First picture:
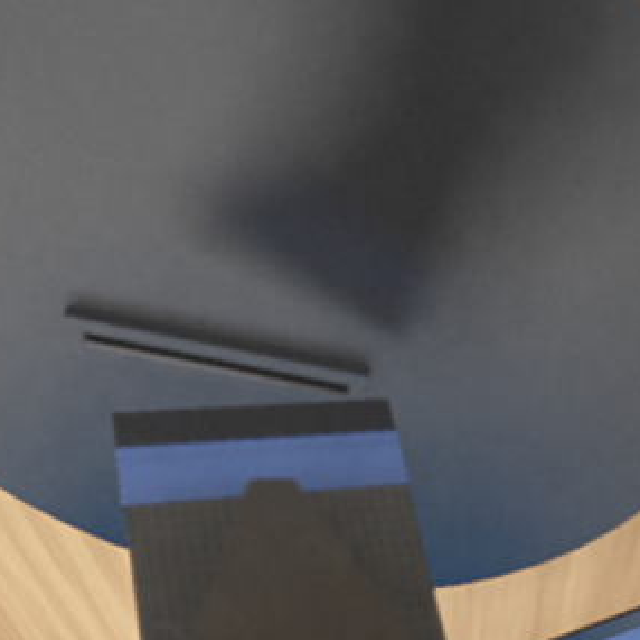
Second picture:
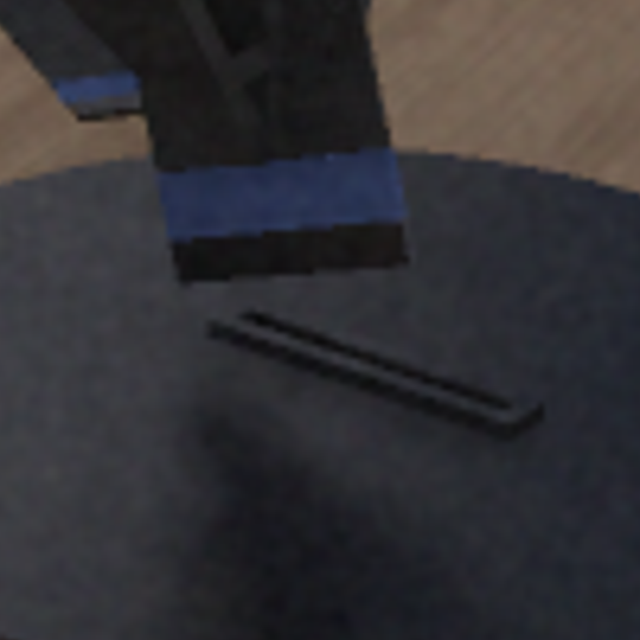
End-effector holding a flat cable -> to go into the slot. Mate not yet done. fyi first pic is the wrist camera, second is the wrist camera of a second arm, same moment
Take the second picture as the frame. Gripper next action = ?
Tilt the flat cable's rear end 13° right and 18° toward the camera, pivoting on its tip. Roll it 5° counterclockwise, as seen from its rear end. Move the flat cable 7 mm right. Then push it straight in.
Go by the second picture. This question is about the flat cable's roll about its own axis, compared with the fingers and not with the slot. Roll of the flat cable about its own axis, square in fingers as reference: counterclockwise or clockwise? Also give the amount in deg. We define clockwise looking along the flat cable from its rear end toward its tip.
Clockwise, 4°
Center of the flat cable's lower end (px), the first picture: (254, 407)
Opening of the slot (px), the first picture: (216, 365)
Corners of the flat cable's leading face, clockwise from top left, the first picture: (114, 412), (385, 398), (383, 403), (114, 418)
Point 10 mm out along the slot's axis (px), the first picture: (195, 437)
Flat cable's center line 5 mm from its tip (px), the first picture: (262, 450)
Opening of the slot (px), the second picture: (372, 358)
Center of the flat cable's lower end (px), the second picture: (294, 274)
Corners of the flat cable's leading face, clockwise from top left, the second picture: (180, 284), (187, 281), (415, 263), (407, 266)
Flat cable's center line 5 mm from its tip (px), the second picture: (282, 217)
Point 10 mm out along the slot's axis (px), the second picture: (375, 254)
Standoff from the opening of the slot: 8 mm
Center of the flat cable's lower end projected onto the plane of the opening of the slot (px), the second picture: (292, 356)
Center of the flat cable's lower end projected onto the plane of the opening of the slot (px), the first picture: (269, 349)
